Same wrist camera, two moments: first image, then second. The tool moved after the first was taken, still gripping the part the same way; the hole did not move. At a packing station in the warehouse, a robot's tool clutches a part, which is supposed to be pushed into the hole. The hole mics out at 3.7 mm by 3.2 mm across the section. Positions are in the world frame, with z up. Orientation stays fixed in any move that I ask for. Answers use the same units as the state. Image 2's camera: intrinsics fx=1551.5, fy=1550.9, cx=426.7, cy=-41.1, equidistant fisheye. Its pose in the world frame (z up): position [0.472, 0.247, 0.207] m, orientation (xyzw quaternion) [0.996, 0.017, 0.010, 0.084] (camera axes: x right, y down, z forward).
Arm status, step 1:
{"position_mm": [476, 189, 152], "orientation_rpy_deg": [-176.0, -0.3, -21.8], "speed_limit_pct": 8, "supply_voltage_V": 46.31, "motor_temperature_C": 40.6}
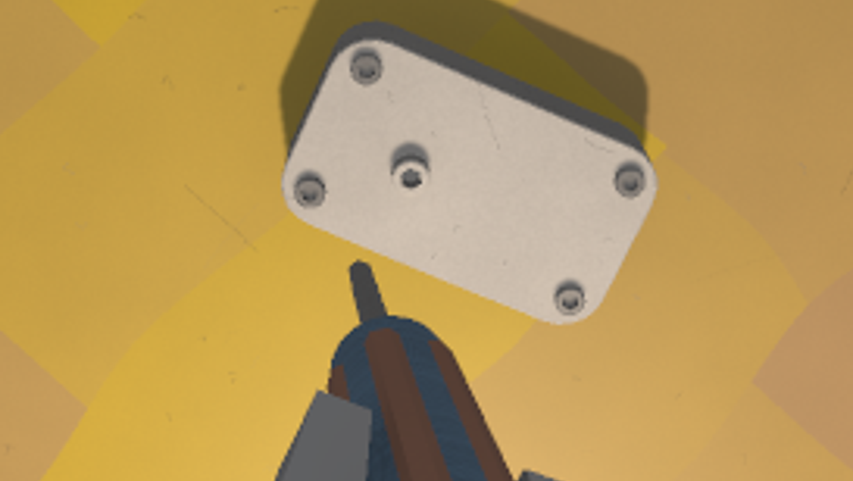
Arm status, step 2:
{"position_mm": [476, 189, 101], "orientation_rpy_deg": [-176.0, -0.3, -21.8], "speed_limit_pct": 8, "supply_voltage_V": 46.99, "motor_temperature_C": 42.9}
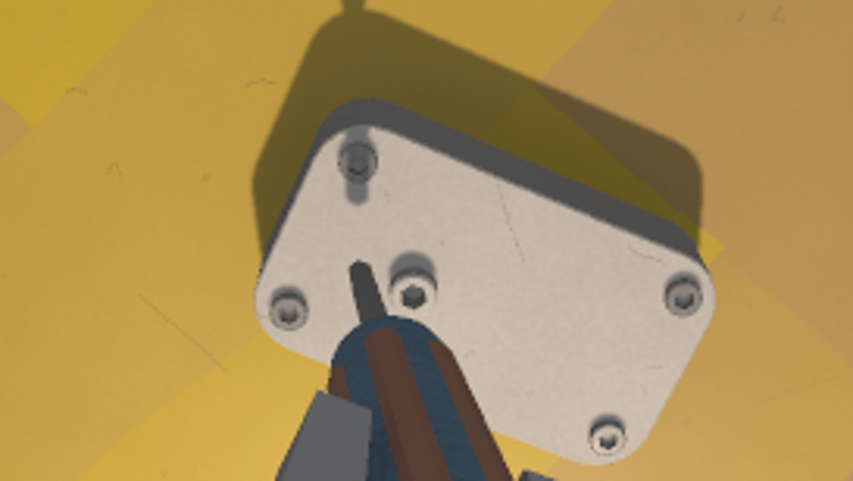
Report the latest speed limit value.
8%
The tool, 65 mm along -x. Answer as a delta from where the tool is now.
[-65, 0, 0]
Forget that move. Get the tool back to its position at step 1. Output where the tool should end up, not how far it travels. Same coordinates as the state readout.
[476, 189, 152]
